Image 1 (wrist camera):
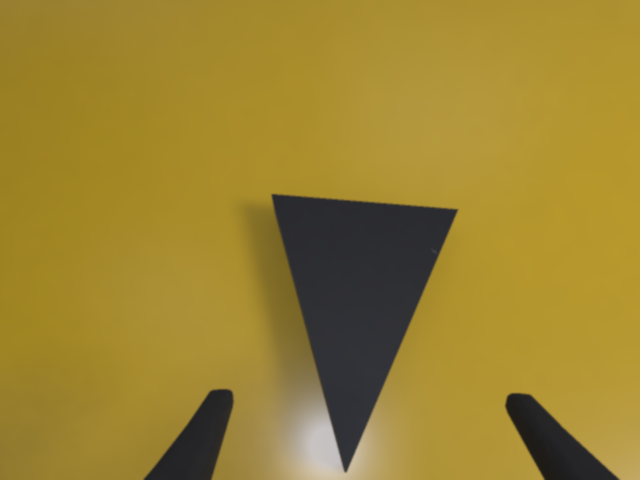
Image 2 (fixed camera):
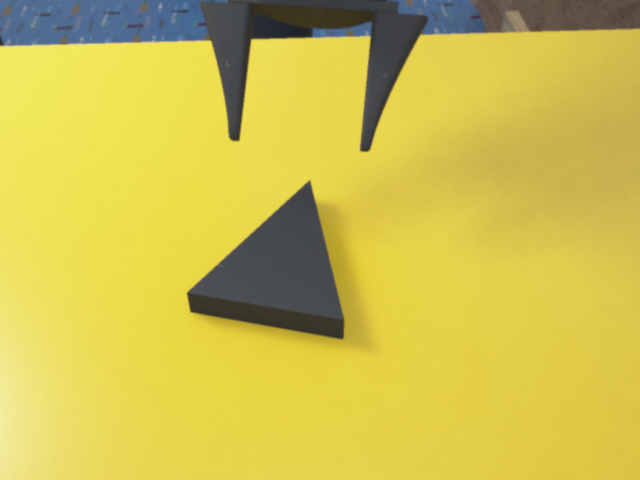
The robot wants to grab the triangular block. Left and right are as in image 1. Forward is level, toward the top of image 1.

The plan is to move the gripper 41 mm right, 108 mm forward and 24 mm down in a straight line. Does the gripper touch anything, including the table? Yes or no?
No
